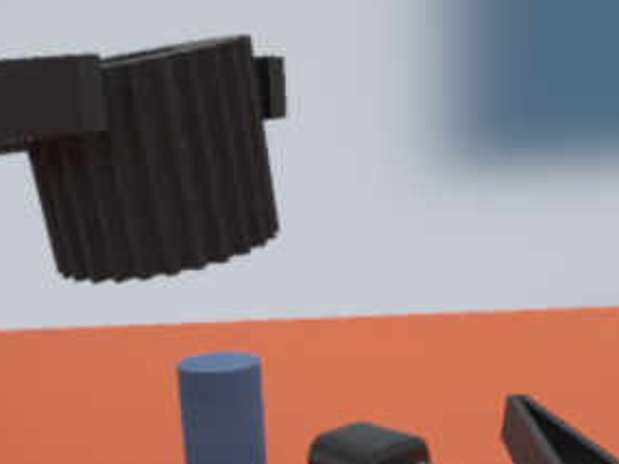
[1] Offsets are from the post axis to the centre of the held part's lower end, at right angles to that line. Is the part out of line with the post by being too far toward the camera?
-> Yes
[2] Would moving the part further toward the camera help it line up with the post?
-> No
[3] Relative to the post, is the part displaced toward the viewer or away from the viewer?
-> Toward the viewer
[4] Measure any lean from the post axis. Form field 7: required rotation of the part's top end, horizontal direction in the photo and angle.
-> Right, 6°
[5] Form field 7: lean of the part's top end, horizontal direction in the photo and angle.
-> Left, 6°
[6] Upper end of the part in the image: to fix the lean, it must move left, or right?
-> right
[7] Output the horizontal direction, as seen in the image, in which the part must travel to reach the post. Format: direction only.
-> right
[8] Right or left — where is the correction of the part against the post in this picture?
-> Right
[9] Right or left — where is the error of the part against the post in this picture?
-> Left
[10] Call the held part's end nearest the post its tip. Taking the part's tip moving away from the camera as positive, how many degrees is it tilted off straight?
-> 7°
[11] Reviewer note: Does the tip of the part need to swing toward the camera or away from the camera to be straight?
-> The tip needs to swing 7° toward the camera.
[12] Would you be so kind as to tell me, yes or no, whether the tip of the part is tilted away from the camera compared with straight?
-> Yes
